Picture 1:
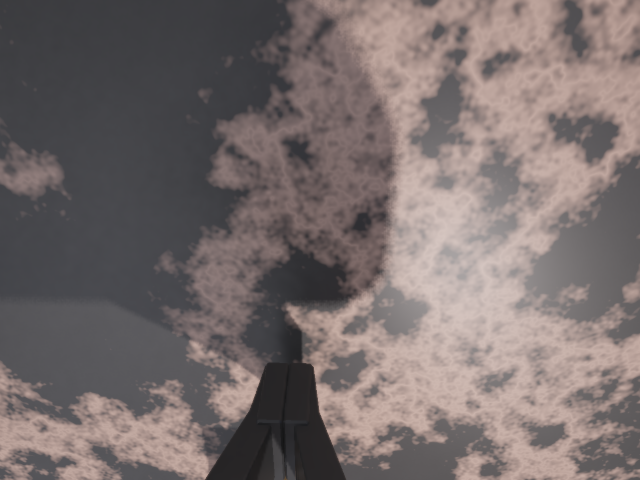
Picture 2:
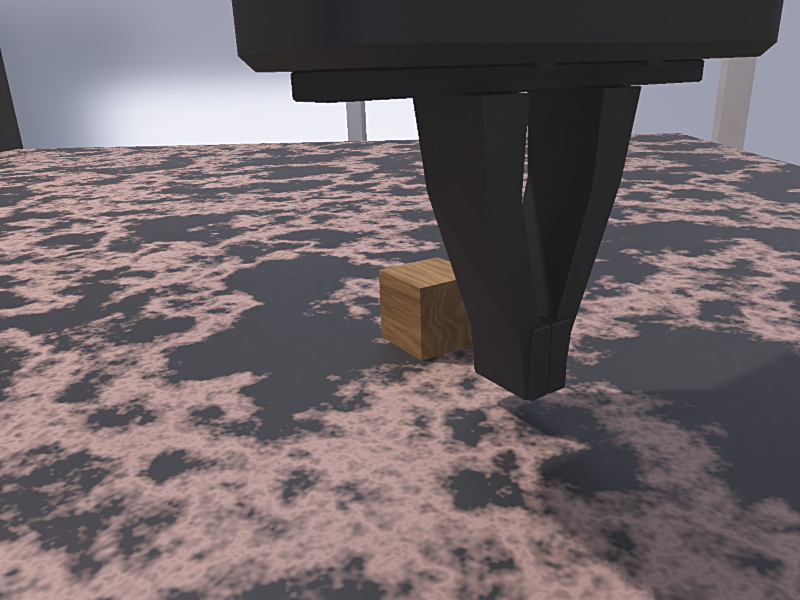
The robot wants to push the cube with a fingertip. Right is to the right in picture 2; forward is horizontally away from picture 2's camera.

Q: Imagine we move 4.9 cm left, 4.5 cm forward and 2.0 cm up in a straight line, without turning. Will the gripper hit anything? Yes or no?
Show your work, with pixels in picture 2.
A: Path of the gripper's tip: (518, 378) to (353, 269)
Height above the table: 1.0 cm to 3.0 cm
After 3.4 cm, a finger hits the cube at (423, 304).
Answer: Yes
